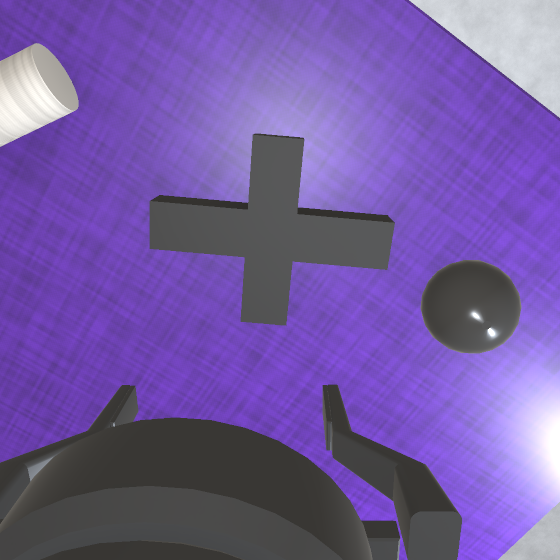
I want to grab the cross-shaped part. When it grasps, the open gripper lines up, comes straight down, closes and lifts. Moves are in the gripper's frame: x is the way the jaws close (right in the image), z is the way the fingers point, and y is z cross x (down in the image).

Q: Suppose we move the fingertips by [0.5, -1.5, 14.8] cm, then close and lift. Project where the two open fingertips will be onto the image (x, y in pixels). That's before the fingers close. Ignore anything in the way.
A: [210, 251] and [316, 249]

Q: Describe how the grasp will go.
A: A finger hits the cross-shaped part on the way in.
